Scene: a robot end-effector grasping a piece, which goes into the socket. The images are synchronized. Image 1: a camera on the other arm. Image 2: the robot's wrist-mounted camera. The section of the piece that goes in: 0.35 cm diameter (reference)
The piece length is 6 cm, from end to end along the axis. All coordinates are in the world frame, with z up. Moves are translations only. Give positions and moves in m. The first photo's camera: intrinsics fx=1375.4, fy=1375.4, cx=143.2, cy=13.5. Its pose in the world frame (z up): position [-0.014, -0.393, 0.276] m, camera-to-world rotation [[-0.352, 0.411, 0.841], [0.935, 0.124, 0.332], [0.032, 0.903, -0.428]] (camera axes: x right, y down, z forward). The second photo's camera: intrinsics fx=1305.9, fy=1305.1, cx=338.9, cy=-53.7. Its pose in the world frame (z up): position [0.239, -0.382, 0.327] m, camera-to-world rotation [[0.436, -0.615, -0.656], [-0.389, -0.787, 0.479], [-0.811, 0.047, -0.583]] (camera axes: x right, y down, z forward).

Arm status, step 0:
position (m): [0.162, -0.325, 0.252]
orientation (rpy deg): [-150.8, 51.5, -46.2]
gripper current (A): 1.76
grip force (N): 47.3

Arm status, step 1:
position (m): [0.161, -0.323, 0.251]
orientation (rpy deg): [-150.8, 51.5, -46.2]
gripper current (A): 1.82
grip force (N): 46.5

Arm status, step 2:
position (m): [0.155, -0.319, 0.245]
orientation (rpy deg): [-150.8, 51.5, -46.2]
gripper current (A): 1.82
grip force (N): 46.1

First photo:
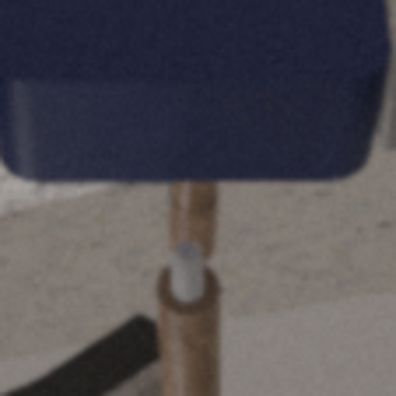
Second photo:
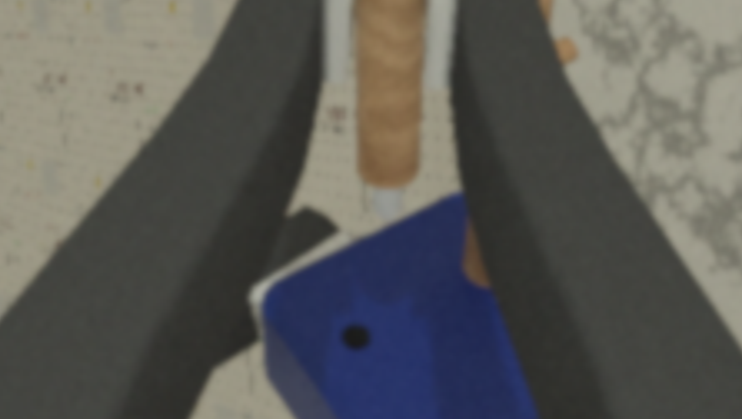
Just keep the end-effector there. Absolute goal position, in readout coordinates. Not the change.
[0.155, -0.319, 0.245]
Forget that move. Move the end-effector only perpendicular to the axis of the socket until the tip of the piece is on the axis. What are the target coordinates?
[0.154, -0.317, 0.247]
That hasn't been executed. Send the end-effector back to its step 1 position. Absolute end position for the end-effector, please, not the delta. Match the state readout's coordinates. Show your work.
Now at [0.155, -0.319, 0.245]
Move by [0.006, -0.004, 0.006]
x: 0.155 + 0.006 = 0.161
y: -0.319 - 0.004 = -0.323
z: 0.245 + 0.006 = 0.251
=> [0.161, -0.323, 0.251]
